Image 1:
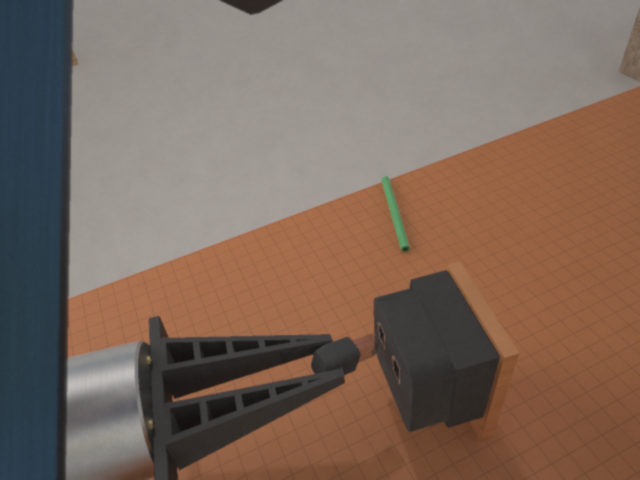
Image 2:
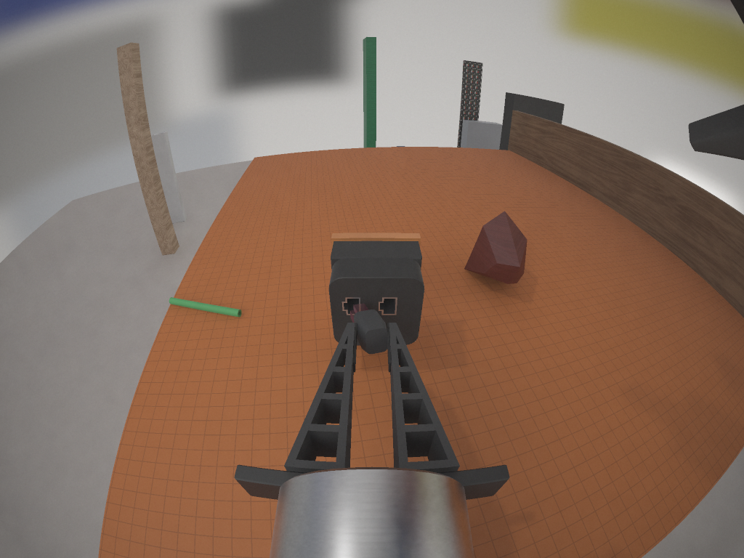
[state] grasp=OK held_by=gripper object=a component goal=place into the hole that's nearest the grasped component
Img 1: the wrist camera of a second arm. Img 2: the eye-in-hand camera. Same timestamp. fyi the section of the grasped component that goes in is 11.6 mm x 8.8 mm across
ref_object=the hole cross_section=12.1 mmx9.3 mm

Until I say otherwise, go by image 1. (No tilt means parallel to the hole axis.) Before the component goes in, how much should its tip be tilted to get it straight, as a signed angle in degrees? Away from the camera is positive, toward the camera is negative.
-23°
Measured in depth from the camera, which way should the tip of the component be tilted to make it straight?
Toward the camera
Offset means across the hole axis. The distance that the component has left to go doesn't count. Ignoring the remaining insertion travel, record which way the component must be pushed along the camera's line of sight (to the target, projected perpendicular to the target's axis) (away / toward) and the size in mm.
Away, 2.0 mm
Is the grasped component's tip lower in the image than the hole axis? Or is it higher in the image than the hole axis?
Lower
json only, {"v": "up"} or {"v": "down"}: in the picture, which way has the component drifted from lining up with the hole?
{"v": "down"}
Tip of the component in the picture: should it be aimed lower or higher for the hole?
lower
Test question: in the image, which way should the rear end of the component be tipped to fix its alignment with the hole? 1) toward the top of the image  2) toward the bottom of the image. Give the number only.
1
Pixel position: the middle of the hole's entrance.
[382, 335]
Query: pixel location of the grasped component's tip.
[374, 344]
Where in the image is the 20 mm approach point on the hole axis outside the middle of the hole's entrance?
[346, 345]
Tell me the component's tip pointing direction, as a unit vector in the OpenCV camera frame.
[0.83, -0.21, 0.51]
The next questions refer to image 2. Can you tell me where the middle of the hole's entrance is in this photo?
[353, 306]
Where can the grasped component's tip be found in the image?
[359, 312]
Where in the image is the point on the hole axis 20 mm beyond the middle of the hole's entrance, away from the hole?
[351, 329]
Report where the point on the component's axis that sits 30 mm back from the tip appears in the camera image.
[373, 336]
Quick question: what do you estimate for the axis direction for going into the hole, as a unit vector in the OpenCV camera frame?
[0.00, -0.58, 0.81]
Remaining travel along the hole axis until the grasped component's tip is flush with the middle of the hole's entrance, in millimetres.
5.8 mm
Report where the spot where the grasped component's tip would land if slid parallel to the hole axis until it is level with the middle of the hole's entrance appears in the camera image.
[359, 306]
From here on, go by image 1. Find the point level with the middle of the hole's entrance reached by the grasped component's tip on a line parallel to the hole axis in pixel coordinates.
[384, 341]
